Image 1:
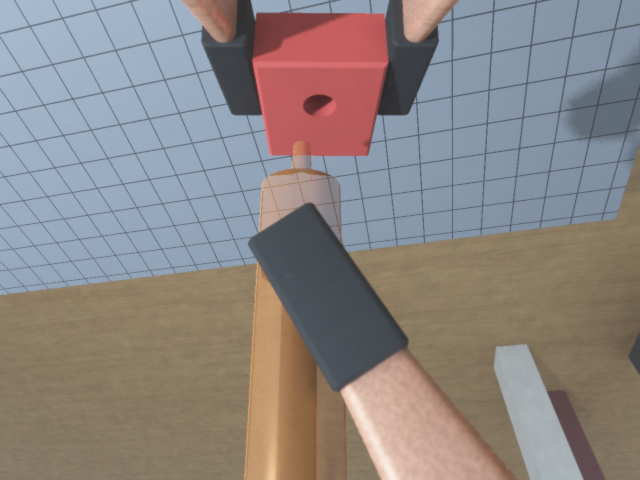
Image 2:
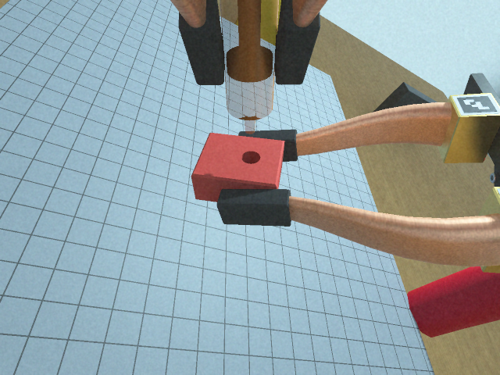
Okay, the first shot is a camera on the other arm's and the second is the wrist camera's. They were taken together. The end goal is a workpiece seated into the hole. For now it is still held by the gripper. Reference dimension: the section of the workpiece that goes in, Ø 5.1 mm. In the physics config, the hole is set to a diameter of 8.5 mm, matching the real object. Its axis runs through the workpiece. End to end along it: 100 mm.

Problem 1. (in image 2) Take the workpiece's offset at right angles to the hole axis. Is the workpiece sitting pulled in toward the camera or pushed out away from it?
Pushed out away from the camera, 4.5 mm.
